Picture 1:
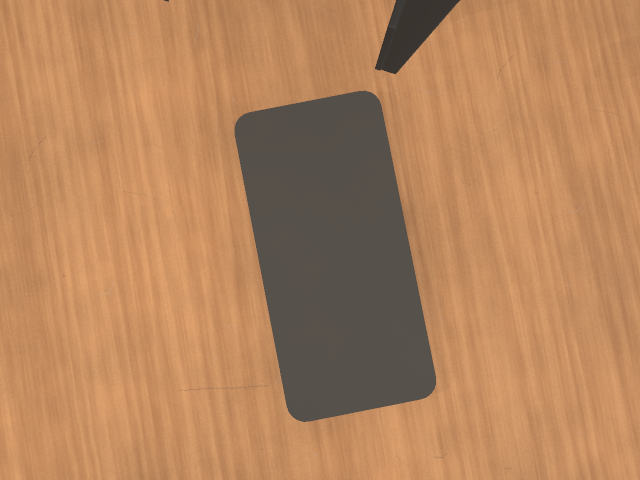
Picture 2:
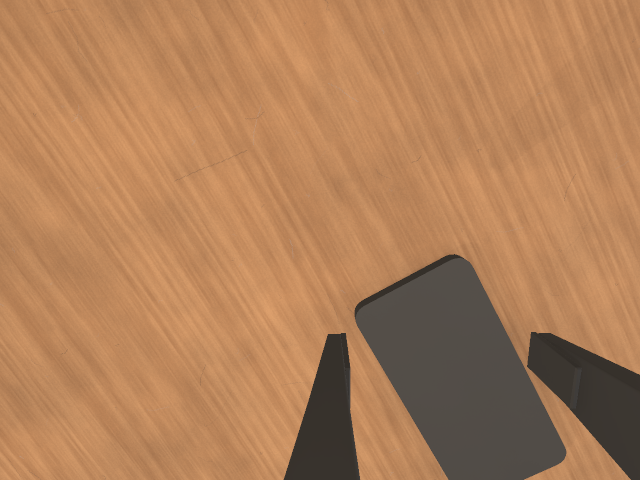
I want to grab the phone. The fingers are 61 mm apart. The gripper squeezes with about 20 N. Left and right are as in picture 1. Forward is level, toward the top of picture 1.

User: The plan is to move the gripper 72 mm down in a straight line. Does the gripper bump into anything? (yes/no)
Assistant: yes
